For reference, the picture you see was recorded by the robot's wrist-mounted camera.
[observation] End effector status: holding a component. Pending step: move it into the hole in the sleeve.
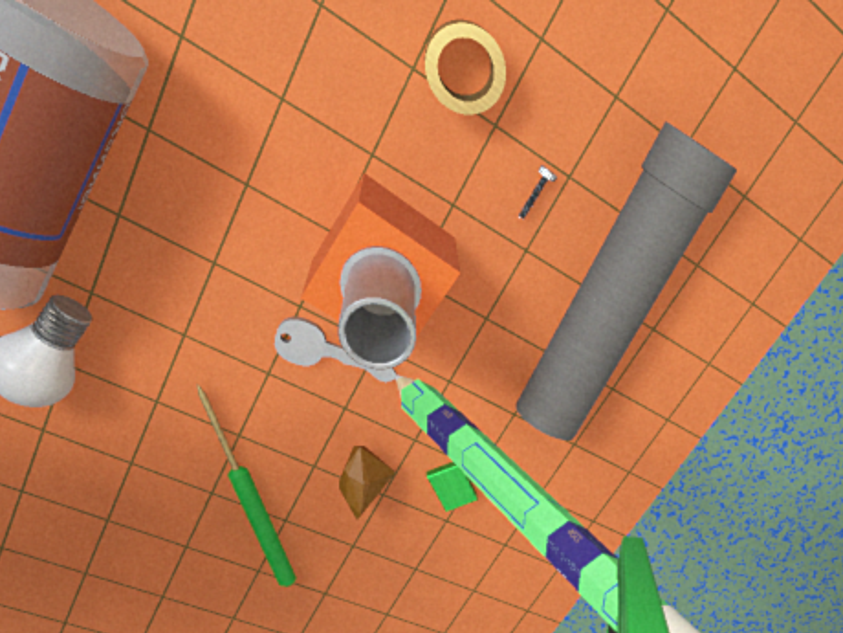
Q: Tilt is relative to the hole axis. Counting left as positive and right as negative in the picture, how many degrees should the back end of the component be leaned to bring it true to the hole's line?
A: 21°

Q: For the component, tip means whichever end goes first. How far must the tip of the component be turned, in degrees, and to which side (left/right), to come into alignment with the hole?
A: 21 degrees, right

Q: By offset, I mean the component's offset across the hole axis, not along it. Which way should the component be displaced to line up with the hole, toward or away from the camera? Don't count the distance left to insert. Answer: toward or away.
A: toward

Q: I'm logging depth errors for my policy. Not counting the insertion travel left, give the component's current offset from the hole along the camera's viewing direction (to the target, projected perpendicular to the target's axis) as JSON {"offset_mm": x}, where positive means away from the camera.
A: {"offset_mm": 8}

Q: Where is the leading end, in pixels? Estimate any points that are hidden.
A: (397, 377)

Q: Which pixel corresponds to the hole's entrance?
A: (377, 335)

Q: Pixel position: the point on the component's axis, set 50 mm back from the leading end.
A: (469, 448)

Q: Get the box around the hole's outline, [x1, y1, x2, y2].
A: [344, 304, 409, 364]

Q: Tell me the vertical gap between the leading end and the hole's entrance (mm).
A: 10 mm

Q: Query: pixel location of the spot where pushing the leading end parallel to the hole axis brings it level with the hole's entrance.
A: (397, 362)

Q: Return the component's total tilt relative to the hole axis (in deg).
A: 22°
